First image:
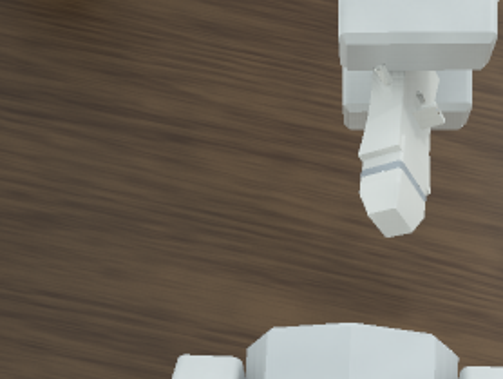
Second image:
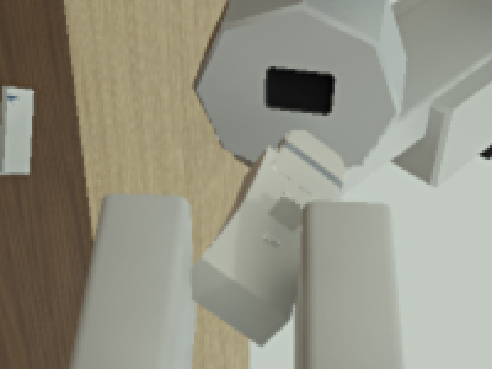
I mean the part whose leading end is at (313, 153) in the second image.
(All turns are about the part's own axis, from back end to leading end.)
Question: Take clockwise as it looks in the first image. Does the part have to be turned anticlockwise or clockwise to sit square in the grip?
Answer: Clockwise
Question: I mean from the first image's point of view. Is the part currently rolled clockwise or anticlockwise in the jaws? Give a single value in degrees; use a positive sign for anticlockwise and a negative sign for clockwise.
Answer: 29.5
